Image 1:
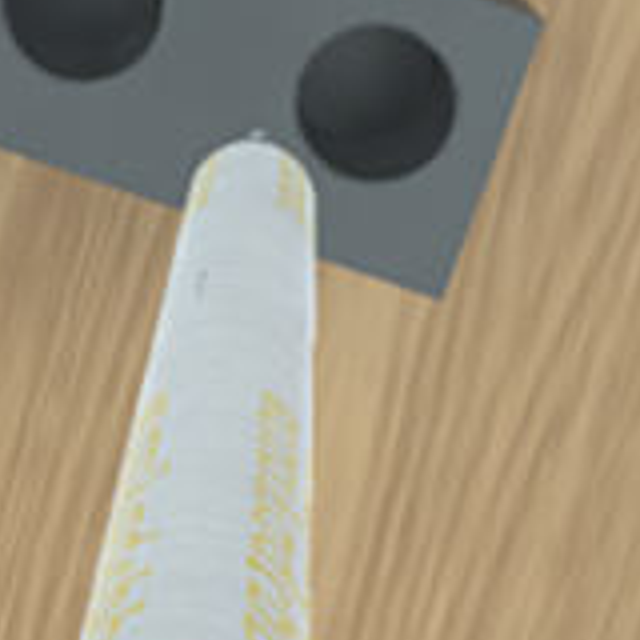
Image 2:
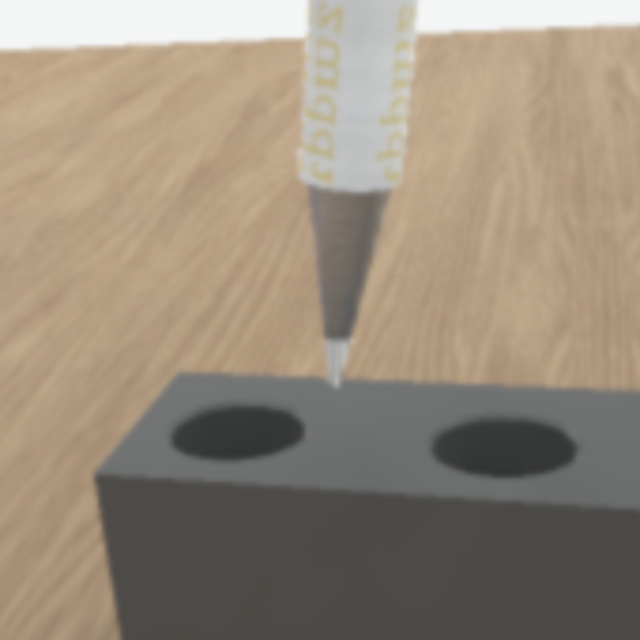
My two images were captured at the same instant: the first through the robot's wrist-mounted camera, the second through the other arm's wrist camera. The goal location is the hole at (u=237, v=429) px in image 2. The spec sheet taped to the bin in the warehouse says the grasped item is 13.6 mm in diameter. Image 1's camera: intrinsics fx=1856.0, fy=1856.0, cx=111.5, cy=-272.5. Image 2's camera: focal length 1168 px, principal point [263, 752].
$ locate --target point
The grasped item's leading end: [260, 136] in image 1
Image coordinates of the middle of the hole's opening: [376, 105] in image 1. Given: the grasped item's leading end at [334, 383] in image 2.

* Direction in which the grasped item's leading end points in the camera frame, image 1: [0.11, -0.04, 0.99]
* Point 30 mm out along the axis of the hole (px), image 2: [220, 213]
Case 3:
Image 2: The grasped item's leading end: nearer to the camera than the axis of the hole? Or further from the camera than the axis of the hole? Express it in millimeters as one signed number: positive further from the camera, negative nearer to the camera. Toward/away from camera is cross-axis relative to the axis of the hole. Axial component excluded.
3.6
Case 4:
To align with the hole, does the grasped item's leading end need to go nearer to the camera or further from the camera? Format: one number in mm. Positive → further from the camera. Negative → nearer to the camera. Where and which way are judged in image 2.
-3.6
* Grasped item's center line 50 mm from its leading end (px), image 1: [243, 269]
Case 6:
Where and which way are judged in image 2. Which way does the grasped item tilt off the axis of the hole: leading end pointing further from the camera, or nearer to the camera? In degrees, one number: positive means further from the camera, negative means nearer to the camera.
1
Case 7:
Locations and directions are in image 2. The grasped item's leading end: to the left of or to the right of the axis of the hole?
Right
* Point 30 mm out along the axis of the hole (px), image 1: [410, 178]
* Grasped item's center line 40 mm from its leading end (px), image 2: [357, 76]
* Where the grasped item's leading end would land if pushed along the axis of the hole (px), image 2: [335, 413]
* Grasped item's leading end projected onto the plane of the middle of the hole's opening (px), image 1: [258, 126]
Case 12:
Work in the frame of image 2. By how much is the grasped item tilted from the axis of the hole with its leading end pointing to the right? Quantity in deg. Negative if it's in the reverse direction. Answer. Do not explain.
-5
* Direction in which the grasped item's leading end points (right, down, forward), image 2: [-0.03, 0.77, 0.64]
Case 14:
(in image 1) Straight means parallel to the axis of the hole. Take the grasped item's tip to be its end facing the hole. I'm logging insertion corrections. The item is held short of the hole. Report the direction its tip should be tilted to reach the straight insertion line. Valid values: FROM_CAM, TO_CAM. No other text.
TO_CAM
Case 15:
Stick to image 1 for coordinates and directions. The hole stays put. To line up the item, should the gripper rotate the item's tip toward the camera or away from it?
Rotate the tip 3° toward the camera.
